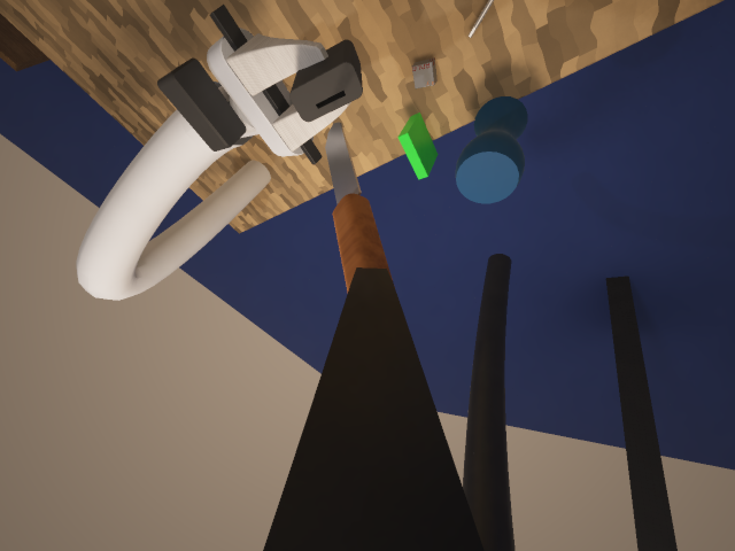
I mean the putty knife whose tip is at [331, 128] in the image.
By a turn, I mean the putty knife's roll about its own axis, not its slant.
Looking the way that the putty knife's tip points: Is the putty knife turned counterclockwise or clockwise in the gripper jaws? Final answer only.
Clockwise
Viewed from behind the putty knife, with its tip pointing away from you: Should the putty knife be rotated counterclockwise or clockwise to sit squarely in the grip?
Counterclockwise
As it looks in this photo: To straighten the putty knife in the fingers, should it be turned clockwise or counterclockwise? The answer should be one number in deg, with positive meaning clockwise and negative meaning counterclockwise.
-31
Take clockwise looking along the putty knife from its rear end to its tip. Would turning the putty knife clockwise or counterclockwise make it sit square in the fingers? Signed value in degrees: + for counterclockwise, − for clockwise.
31
